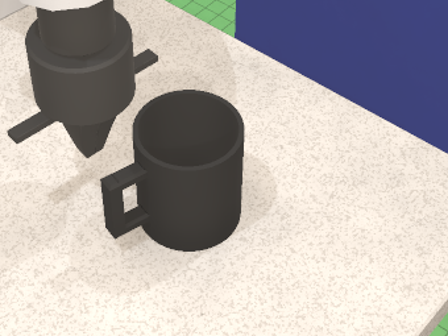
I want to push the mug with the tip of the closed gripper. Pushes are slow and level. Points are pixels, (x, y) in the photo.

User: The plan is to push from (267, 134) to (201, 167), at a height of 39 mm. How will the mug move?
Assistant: It slides along with almost no turn.
